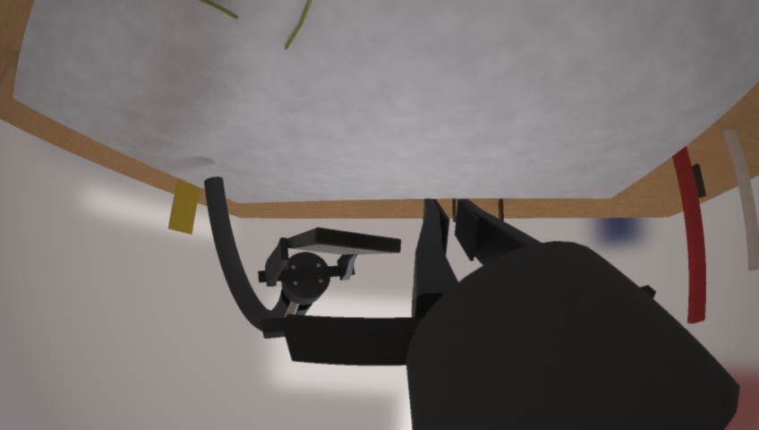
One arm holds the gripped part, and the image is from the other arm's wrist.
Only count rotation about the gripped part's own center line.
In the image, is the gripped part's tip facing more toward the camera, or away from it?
toward
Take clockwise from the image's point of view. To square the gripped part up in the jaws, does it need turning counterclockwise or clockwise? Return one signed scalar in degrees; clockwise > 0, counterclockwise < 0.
-10
